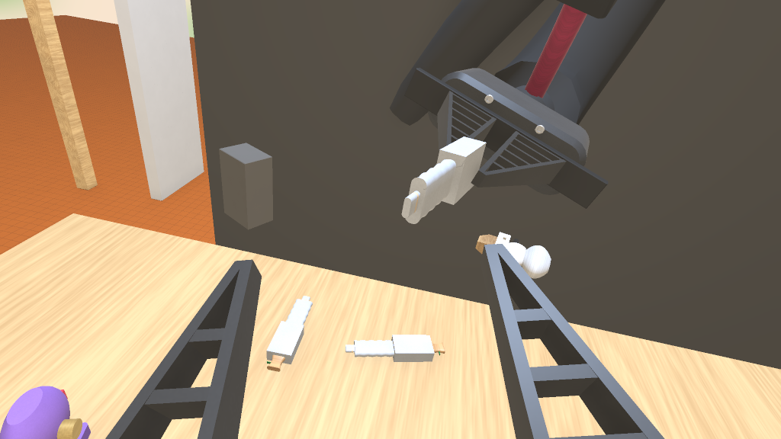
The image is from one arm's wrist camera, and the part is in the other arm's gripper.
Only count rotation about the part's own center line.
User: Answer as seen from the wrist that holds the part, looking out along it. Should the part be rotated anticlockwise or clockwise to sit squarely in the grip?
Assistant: Anticlockwise
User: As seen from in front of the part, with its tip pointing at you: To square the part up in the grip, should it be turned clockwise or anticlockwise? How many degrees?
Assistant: 17° clockwise
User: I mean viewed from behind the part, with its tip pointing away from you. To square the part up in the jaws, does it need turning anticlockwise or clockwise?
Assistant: Anticlockwise
